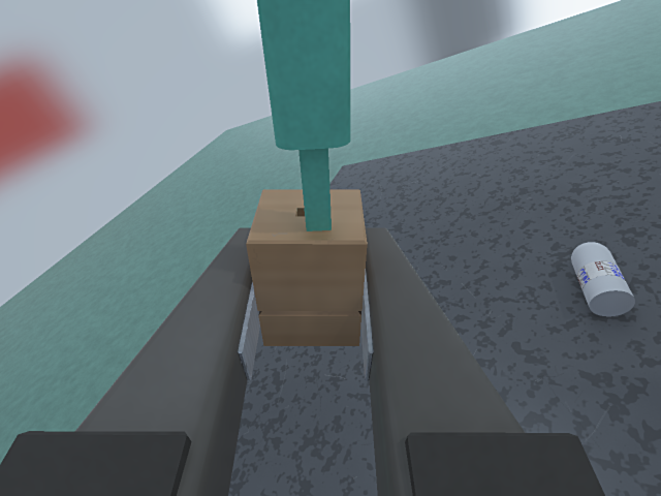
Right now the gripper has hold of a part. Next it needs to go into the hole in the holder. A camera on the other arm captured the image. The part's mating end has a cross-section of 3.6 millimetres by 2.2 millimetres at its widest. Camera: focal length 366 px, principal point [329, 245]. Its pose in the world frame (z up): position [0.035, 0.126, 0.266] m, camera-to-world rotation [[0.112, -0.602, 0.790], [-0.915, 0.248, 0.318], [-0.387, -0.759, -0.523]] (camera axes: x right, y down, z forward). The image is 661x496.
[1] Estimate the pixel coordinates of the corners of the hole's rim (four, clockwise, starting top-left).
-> [297, 207], [321, 207], [321, 216], [295, 216]
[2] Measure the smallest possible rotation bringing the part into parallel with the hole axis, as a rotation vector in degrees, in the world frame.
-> [2, 0, 0]
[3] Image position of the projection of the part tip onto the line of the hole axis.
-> [309, 211]
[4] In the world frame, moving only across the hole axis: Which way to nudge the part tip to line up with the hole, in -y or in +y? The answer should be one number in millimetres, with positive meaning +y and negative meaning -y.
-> 1.9
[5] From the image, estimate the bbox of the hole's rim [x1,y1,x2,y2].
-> [295, 207, 321, 216]
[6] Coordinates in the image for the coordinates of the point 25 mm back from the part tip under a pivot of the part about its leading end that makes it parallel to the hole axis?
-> [314, 25]
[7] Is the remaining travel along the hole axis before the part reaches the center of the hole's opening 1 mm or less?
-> yes
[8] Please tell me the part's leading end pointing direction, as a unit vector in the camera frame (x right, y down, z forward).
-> [0.04, 0.79, 0.61]
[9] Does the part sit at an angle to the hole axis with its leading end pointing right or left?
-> right
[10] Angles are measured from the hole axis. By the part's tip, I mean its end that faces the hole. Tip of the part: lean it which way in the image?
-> Left
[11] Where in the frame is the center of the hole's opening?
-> [309, 212]
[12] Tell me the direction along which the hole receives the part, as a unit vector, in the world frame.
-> [0.00, 0.39, -0.92]
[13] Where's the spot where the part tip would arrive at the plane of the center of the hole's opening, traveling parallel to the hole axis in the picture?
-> [318, 227]
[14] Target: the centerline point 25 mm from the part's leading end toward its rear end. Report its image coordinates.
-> [305, 25]
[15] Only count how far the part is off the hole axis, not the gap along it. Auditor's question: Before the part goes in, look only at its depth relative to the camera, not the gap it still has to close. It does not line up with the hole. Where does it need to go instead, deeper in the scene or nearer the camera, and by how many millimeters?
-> Deeper in the scene, 4.3 mm
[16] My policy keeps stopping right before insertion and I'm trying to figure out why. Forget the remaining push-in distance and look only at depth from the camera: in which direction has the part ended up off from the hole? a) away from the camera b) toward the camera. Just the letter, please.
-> b
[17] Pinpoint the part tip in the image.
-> [318, 226]
